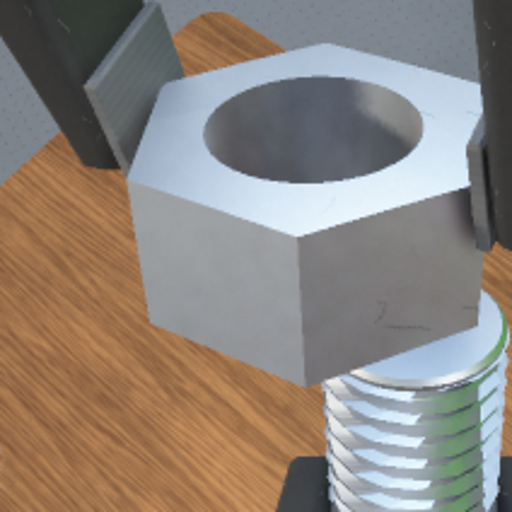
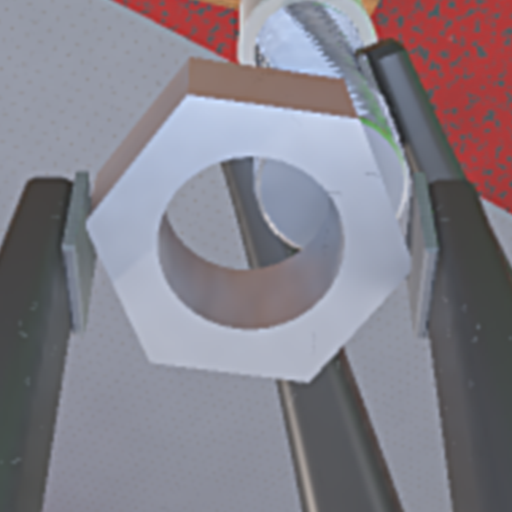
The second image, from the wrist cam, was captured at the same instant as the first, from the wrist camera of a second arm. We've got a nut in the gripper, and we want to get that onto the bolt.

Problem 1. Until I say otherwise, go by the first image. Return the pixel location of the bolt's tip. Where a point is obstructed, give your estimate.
(413, 321)
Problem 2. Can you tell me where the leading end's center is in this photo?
(318, 268)
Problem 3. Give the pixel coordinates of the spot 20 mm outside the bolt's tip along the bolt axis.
(413, 181)
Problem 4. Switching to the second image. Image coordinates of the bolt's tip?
(332, 186)
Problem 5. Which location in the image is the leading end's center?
(247, 192)
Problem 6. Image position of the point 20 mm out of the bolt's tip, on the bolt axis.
(341, 236)
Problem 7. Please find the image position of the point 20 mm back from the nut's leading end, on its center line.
(251, 244)
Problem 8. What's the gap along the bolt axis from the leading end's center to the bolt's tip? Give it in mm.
4 mm
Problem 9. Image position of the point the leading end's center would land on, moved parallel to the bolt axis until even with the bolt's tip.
(247, 182)
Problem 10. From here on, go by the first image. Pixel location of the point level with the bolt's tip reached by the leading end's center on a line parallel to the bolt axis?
(320, 295)
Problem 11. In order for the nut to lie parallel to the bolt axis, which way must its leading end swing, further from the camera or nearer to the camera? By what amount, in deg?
nearer, 1 degree
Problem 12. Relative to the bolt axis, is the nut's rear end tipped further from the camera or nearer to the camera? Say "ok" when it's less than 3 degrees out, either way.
ok
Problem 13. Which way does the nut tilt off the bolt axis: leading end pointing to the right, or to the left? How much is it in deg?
left, 1 degree
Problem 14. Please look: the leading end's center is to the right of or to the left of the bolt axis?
left
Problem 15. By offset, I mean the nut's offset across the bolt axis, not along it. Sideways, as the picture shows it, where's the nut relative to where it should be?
Too far left
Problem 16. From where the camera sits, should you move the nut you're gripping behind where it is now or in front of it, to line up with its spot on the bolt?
In front
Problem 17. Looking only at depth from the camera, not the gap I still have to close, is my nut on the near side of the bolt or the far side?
It's on the far side.
